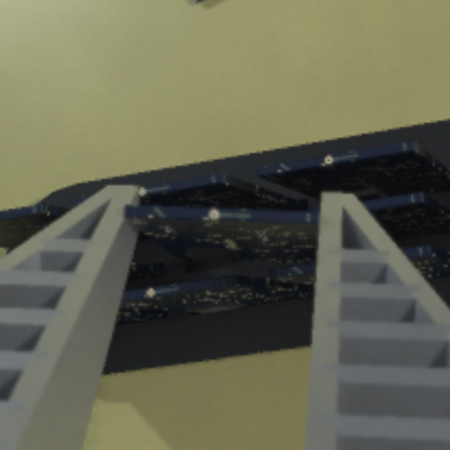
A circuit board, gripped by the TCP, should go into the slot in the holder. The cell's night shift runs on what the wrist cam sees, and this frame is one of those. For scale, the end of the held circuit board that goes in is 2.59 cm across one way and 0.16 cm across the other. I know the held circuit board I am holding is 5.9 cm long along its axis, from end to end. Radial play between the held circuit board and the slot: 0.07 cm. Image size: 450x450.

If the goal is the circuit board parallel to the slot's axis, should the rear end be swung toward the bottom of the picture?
Yes
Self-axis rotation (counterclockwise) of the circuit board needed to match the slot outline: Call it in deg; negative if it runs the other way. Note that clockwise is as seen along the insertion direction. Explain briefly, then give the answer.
Across its leading end, its midline runs from (177, 253) to (323, 259)
Matched to the slot, that would run from (177, 266) to (323, 246)
So it's rolled about 9° clockwise
Answer: 9
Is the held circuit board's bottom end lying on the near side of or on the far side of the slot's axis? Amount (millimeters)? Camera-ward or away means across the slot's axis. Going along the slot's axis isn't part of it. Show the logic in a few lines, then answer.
Leading end at (250, 256), slot at (248, 256)
Gap along the axis ≈ 30.5 mm
Pushed straight in, it lands at (294, 264)
Its miss has a component of 47.2 px to the near side
Scale that way ≈ 4.76 px/mm
Offset = 47.2 / 4.76 = 9.9 mm
Answer: 9.9 mm to the near side
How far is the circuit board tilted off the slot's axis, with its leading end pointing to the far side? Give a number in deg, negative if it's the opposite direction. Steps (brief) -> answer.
Leading end at (250, 256)
50 mm back along its center line: (227, 222)
If it were straight, that would be at (146, 238)
The difference has a component of 73.6 px to the near side
At about 6.76 px/mm, that's 73.6 / 6.76 = 10.9 mm
Its rear end leans asin(10.9 / 50) = 13° that way, so its leading end points to the far side
Answer: 13
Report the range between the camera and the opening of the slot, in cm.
25.6 cm
